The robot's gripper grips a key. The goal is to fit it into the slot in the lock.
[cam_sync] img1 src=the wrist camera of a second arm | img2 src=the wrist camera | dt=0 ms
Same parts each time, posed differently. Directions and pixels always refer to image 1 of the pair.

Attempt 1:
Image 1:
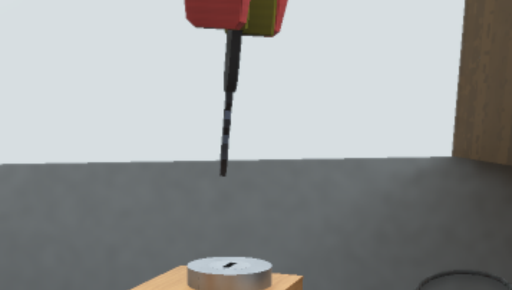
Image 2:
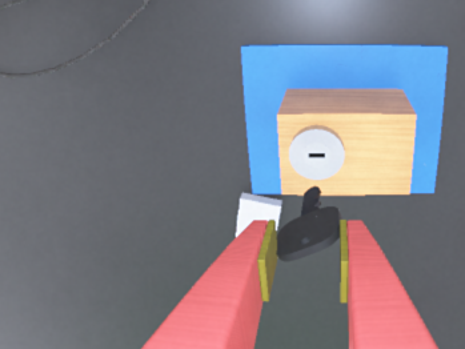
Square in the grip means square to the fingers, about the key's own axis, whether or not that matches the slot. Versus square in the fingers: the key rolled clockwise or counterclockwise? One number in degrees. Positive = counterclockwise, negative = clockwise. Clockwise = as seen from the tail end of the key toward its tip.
24
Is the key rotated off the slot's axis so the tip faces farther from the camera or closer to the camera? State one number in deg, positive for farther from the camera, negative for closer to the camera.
2
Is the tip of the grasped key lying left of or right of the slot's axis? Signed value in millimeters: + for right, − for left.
-2.3
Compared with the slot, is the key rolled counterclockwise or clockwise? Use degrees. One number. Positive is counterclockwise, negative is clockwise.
24
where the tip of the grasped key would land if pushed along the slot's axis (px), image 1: (222, 264)

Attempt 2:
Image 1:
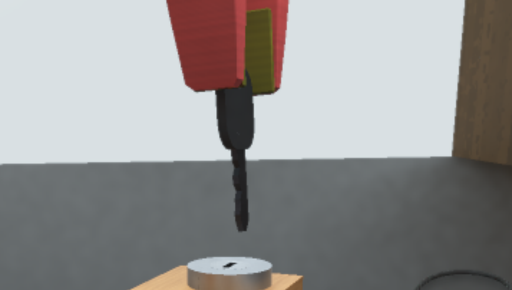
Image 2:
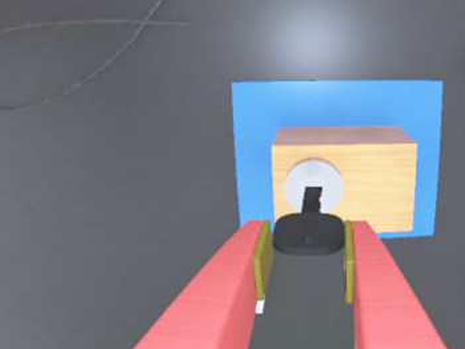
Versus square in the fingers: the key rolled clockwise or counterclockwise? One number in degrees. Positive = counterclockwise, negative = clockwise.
0
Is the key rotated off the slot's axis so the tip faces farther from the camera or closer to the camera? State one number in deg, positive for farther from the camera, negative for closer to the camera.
-5
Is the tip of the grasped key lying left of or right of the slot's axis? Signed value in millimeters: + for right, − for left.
4.0
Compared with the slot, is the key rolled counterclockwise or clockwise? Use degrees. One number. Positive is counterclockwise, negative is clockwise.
0
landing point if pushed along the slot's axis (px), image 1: (242, 266)
